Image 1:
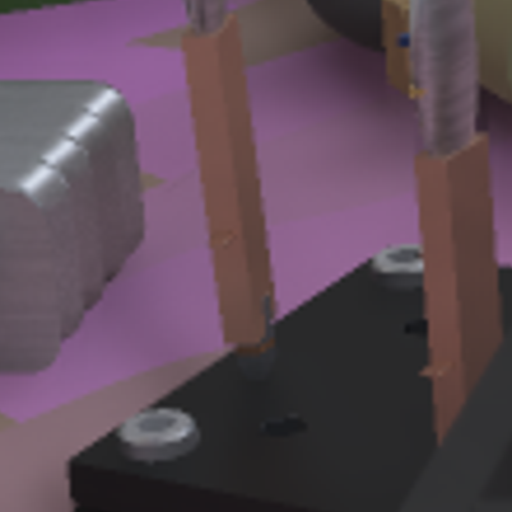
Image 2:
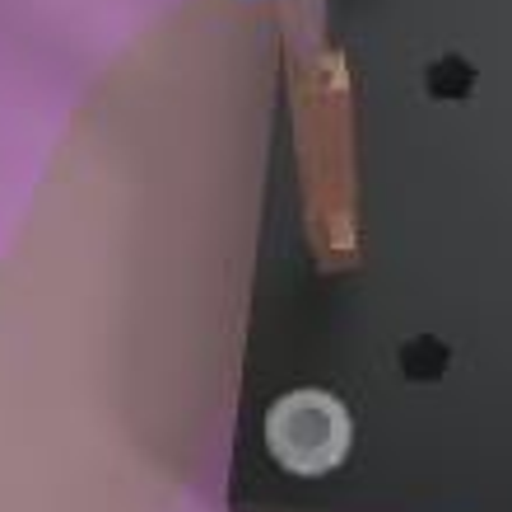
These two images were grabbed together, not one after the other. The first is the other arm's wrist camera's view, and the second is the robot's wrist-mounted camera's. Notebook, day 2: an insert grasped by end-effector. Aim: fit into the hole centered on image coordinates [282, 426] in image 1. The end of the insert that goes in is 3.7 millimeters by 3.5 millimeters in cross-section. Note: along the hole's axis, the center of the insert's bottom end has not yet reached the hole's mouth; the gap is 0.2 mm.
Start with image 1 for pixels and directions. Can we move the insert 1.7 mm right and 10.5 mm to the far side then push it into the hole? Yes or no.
No. That move goes the wrong way. Roll the insert 18 deg clockwise, as seen from its back end. Shift the insert 1.7 mm right and 10.5 mm to the near side. Then slide it straight in.
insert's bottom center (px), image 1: [257, 377]
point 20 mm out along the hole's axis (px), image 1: [260, 207]
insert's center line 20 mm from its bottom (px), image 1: [228, 163]
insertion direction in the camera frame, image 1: [0.03, 0.93, 0.37]
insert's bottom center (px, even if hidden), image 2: [332, 253]
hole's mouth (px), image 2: [423, 357]
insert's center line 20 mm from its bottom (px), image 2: [322, 137]
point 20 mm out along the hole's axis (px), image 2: [436, 252]
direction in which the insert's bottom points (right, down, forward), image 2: [0.06, 0.24, 0.97]
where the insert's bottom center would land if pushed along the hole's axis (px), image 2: [332, 254]
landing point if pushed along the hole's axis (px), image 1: [257, 379]

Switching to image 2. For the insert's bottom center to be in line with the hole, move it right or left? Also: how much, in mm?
right, 7.2 mm

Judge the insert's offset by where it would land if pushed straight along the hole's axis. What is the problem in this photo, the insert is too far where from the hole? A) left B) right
A
